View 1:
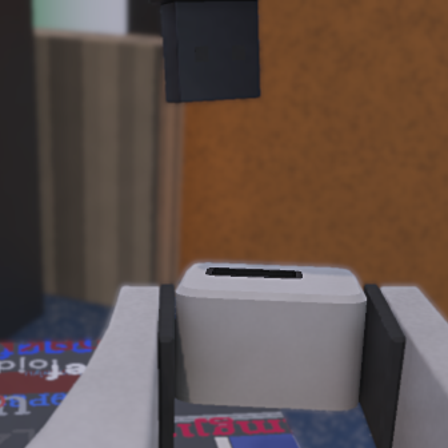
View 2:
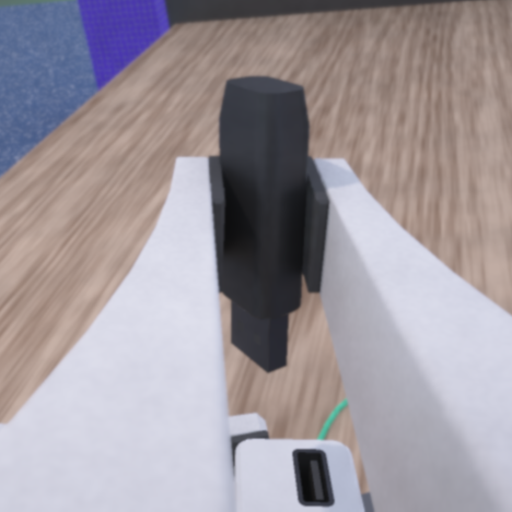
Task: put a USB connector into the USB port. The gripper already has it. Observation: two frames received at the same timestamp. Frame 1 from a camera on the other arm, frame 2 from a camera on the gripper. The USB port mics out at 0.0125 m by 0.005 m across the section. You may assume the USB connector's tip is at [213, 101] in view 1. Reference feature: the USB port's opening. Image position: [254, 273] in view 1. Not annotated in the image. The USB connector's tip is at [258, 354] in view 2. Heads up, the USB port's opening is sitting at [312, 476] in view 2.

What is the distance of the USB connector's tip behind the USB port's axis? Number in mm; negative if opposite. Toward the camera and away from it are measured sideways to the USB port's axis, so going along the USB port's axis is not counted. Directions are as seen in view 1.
-11.2
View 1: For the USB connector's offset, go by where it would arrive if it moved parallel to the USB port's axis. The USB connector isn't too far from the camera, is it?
No, it isn't.
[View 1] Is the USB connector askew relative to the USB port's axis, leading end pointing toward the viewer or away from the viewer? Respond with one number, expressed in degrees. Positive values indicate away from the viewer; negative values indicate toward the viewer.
1.4
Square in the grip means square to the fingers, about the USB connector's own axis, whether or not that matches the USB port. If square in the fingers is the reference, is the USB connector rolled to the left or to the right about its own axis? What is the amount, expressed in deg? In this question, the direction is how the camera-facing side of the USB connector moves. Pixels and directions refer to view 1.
Right, 30.9°
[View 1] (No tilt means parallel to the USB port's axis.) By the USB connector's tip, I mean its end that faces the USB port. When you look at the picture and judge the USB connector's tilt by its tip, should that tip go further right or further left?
The tip should go further left.
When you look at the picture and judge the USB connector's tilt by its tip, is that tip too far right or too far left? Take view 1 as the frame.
The tip is too far right.
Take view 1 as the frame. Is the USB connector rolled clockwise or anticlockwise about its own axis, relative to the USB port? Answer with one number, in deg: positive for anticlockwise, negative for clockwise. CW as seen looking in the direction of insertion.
32.8
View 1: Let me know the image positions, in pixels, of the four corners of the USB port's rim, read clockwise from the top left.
[213, 268], [295, 271], [296, 277], [211, 274]
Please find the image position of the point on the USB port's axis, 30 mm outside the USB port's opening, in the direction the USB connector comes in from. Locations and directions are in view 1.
[263, 61]
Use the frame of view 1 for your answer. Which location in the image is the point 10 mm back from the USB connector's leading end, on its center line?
[210, 18]
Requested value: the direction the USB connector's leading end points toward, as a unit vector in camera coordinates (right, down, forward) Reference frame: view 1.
[0.05, 0.95, 0.30]
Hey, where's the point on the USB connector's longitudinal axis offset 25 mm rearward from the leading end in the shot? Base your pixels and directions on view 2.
[260, 232]
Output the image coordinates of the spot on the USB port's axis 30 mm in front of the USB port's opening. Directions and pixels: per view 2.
[327, 352]
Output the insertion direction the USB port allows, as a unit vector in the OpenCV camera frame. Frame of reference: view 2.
[-0.02, 0.89, 0.45]
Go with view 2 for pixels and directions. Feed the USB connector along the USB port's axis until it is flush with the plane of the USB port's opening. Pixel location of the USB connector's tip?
[252, 452]
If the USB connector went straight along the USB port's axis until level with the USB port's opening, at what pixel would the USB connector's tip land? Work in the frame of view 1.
[208, 286]
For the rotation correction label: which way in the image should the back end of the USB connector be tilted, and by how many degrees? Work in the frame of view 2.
Right, 2.2°
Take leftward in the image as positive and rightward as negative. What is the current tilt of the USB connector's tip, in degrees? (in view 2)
-2.2°
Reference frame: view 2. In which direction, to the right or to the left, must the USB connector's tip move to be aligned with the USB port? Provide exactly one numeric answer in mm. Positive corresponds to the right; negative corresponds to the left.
12.2
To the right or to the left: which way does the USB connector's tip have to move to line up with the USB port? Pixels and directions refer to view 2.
Right
